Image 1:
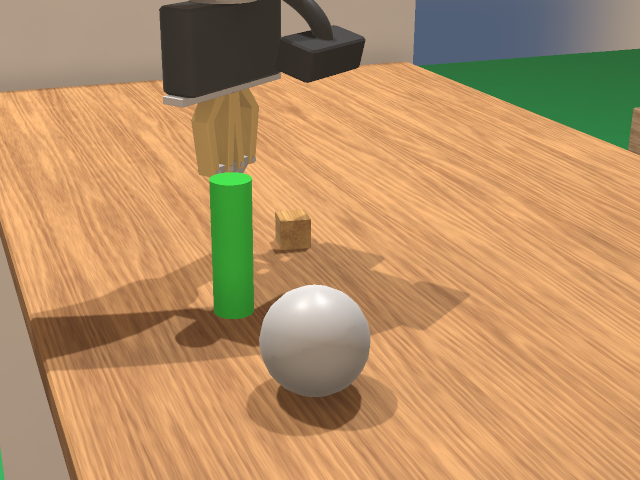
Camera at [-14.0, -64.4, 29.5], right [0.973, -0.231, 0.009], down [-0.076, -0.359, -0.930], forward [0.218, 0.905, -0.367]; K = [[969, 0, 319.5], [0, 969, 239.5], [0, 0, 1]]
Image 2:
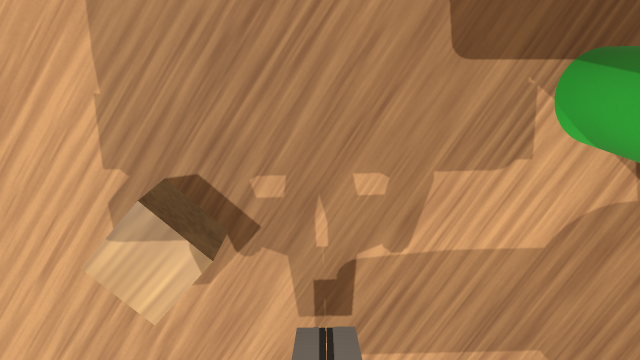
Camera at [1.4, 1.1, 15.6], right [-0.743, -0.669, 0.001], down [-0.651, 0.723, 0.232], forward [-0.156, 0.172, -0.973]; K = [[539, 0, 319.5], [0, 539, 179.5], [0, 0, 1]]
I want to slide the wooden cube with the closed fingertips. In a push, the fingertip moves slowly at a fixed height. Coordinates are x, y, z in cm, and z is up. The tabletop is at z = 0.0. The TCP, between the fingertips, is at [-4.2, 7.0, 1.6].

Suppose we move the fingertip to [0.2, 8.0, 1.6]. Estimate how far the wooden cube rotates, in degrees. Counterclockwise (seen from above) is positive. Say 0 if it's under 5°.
0
